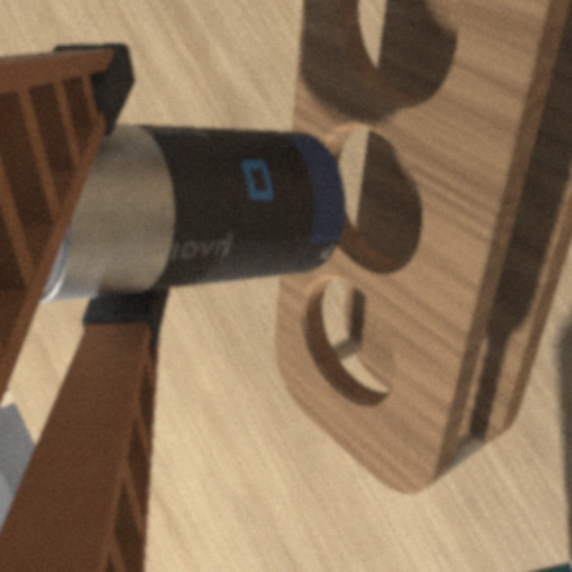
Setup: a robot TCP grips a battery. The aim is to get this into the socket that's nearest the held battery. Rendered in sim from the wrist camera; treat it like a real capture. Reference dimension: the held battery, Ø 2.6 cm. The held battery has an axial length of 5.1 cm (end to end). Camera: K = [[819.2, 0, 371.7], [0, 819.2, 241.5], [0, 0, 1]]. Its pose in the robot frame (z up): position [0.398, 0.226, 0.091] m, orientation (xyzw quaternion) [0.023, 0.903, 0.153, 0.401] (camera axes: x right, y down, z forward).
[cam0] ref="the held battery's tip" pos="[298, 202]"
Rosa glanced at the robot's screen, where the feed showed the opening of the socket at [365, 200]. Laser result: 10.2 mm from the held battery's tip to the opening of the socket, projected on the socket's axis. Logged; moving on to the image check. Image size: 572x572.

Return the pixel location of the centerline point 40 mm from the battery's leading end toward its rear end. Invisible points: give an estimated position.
[93, 209]
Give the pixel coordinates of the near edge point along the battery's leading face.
[345, 187]
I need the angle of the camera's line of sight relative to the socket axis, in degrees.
50.2°
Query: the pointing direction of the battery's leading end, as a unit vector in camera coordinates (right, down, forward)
[0.70, -0.06, 0.71]
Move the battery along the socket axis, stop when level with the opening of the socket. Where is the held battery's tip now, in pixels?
[339, 188]
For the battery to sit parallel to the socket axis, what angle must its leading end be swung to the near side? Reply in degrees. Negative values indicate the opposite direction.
6.4
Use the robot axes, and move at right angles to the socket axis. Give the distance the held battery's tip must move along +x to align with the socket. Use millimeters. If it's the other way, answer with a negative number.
-7
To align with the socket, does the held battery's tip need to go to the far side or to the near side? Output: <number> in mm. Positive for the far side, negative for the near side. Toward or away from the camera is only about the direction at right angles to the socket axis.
-6
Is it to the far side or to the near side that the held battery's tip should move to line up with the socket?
near side
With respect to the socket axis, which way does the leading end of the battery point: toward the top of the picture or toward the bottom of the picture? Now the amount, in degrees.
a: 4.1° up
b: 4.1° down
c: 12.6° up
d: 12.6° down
d
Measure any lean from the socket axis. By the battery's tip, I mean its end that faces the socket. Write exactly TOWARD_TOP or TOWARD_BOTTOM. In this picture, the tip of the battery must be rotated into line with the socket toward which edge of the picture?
TOWARD_TOP
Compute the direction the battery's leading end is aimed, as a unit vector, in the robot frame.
[0.05, 0.24, -0.97]
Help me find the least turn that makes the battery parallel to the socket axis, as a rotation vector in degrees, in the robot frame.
[-14, 3, 0]
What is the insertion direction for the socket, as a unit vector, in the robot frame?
[0.00, 0.00, -1.00]
